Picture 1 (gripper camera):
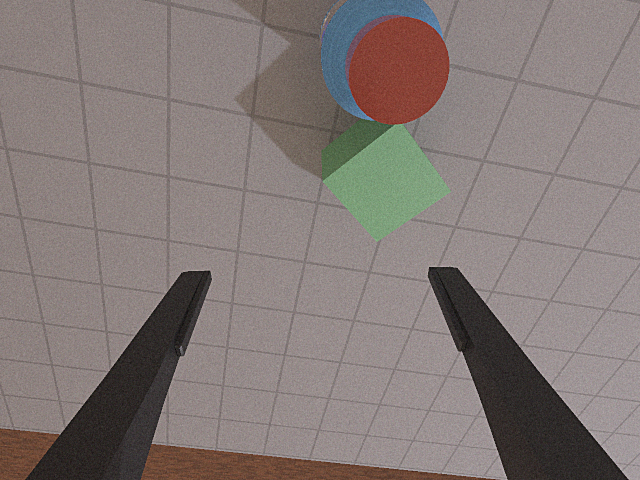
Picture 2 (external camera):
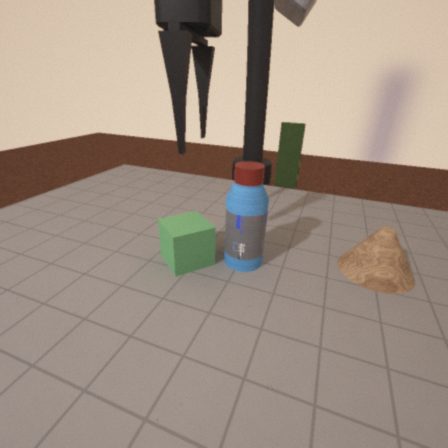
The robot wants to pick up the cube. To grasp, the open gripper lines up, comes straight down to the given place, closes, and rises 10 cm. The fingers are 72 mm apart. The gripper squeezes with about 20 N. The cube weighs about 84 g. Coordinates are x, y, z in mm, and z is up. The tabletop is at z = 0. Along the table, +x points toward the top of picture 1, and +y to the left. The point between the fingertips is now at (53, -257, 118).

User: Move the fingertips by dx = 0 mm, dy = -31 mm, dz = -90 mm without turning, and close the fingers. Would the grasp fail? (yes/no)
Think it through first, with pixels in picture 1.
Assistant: Open fingertips: (307, 172) and (444, 170)
Their height above the table: 28 mm
Way in: clear.
The fingers overlap it by 17 mm from their tips.
Width at the pads: 60 mm
Once gripped, the pads press on it about 25° from head-on.
Weight: about 84 g
Center of mass: (380, 169), 2 mm horizontally from the middle of where it's gripped
The pads can hold that.
Answer: no
